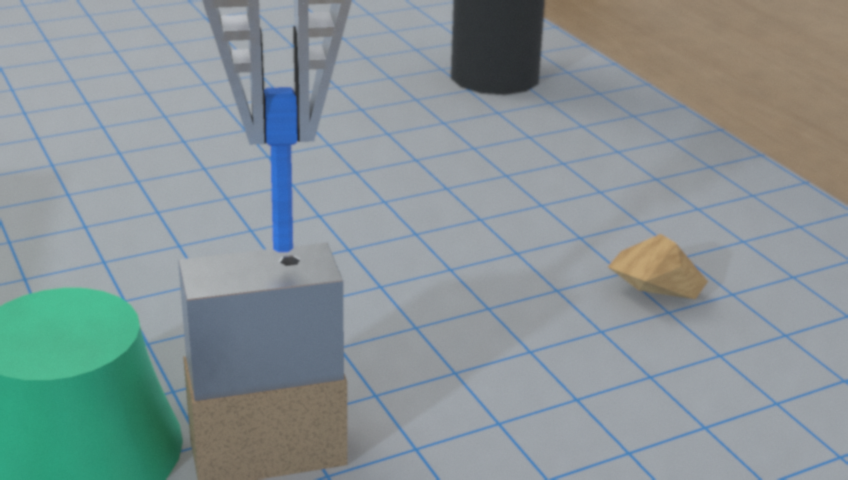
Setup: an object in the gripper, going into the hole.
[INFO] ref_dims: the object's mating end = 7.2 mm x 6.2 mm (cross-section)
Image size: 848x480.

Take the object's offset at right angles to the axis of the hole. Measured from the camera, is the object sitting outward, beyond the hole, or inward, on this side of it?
Inward
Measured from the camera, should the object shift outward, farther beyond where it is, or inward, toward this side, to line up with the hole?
Outward
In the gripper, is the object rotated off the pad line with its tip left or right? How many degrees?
left, 1 degree
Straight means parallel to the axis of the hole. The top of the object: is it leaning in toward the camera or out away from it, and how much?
Out away from the camera, 8 degrees
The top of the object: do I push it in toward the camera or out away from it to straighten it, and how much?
In toward the camera, 8 degrees
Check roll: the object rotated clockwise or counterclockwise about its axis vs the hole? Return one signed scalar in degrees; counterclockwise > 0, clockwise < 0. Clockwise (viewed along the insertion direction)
-5
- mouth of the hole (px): [289, 260]
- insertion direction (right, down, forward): [-0.03, 0.86, 0.51]
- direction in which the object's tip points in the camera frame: [-0.02, 0.92, 0.39]
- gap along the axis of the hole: 7.6 mm
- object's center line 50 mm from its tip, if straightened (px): [278, 120]
